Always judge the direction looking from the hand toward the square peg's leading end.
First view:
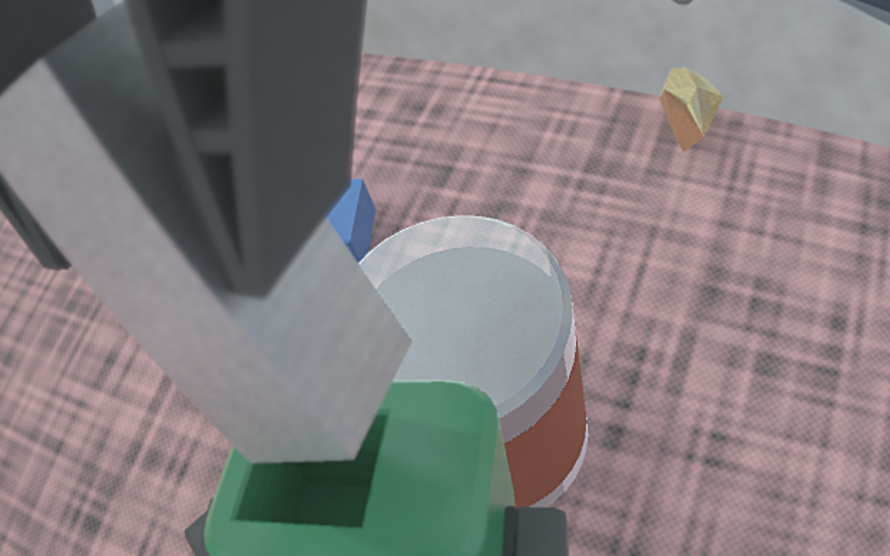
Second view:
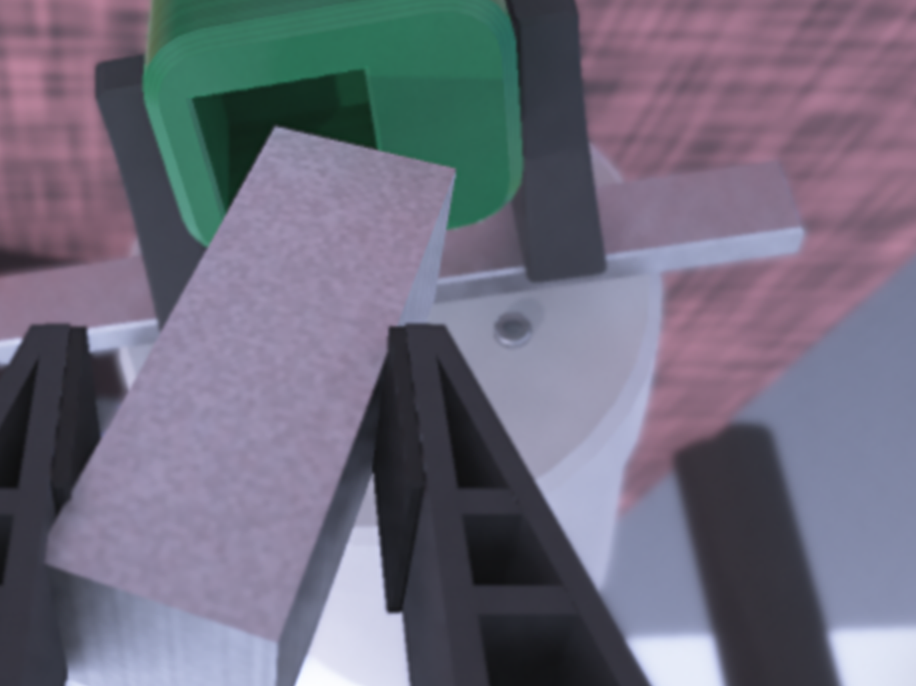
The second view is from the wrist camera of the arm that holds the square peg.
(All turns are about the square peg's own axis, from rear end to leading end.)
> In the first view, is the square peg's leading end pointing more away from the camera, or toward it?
away
